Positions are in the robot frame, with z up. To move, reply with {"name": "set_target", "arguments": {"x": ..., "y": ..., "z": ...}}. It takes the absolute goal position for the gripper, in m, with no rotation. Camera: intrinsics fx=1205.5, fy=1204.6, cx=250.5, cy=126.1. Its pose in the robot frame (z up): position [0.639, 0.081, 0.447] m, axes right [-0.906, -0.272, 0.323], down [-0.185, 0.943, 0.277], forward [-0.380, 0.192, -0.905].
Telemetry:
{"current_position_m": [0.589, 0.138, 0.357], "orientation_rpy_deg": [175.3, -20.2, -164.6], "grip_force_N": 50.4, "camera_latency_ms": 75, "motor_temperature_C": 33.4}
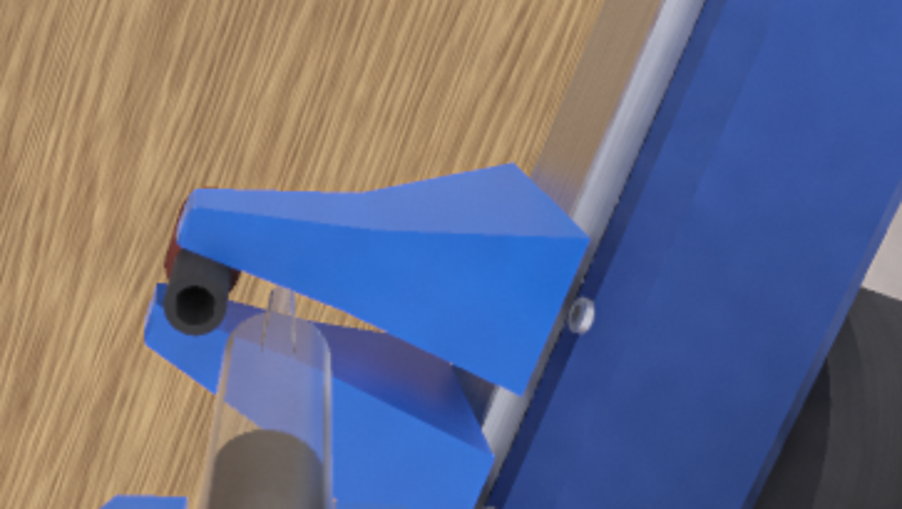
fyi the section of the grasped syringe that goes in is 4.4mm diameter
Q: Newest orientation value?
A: [175.3, -20.2, -164.6]
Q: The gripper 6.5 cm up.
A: {"name": "set_target", "arguments": {"x": 0.589, "y": 0.138, "z": 0.422}}
